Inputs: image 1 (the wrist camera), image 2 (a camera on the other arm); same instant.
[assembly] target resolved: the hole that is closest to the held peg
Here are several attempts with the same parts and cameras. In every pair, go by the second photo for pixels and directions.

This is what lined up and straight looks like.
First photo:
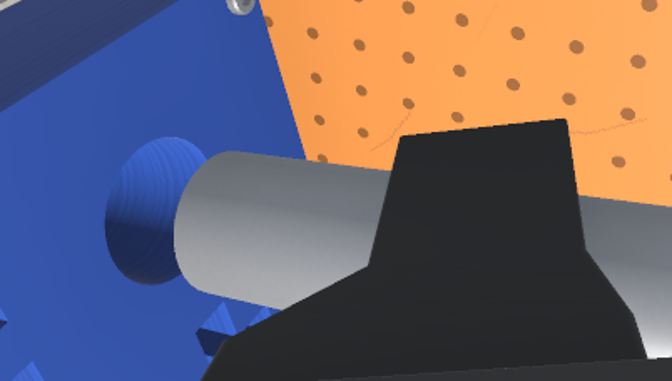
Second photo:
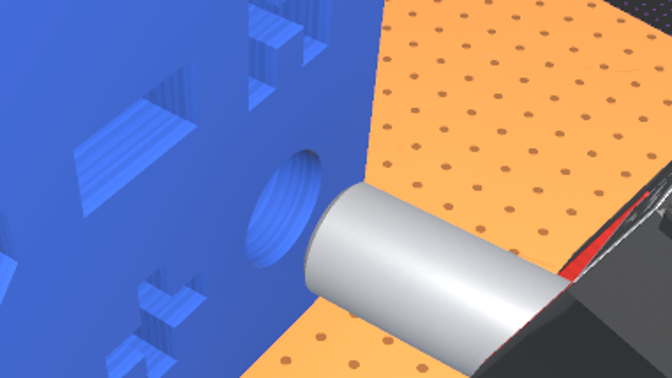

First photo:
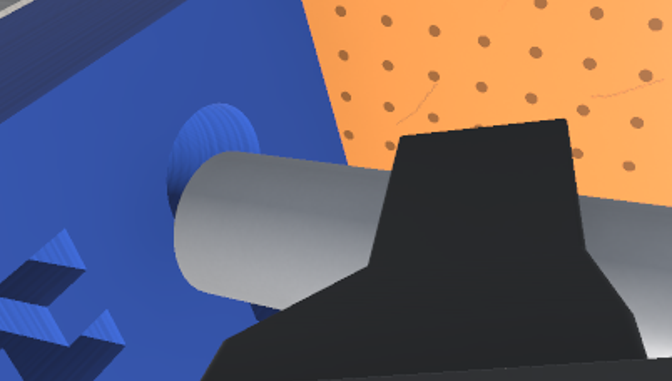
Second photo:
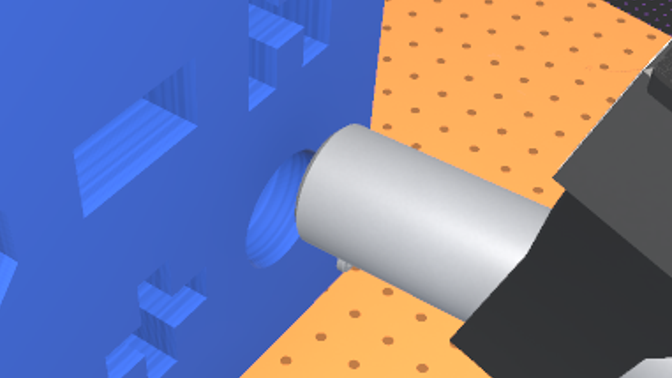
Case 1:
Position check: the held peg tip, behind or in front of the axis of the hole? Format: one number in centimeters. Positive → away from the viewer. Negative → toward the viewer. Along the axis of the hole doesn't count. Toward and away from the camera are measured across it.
-0.89
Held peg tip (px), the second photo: (327, 181)
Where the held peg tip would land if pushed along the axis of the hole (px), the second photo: (286, 161)

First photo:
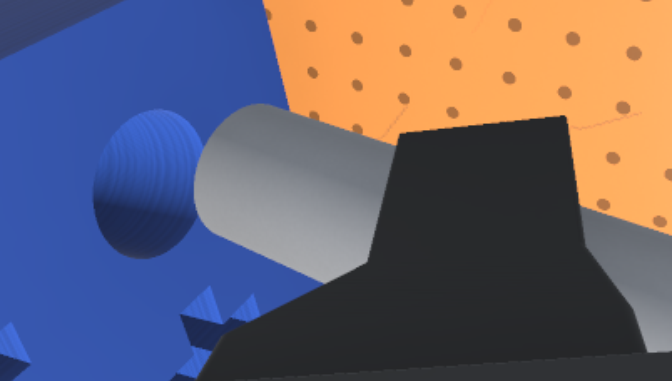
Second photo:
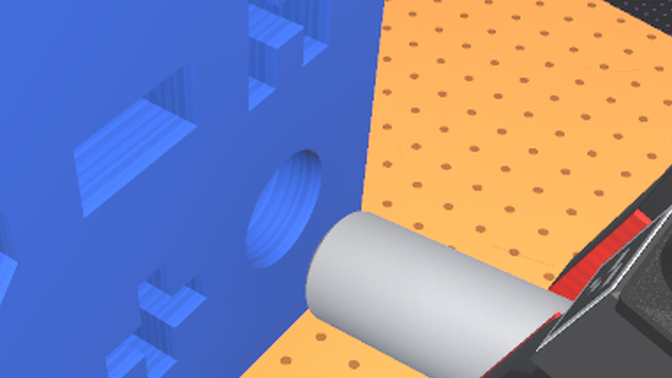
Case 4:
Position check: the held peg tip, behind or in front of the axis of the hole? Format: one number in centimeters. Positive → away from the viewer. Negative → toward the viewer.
0.58
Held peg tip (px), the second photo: (339, 264)
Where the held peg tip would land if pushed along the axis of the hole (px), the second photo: (285, 235)

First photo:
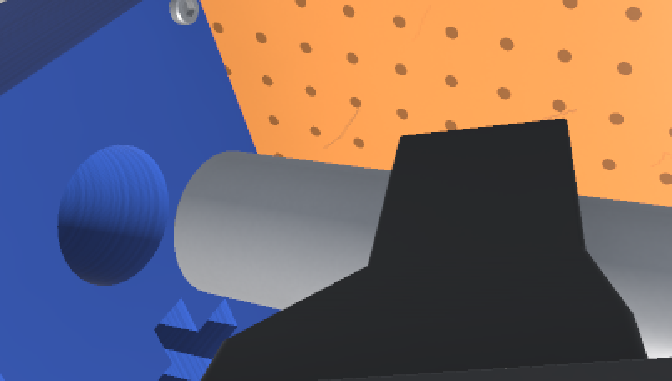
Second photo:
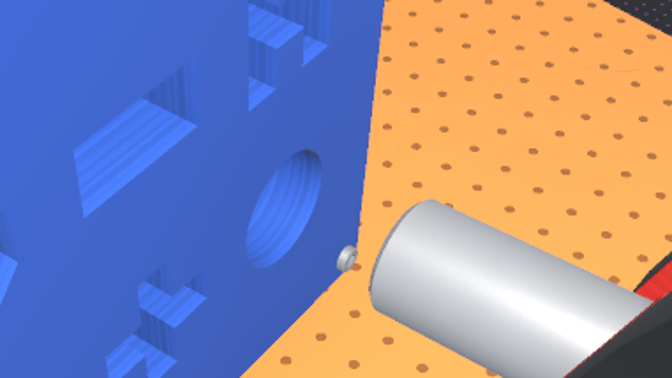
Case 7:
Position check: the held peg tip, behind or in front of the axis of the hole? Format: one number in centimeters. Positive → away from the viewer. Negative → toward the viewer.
0.14
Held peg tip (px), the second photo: (399, 253)
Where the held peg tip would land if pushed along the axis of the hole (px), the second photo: (293, 199)
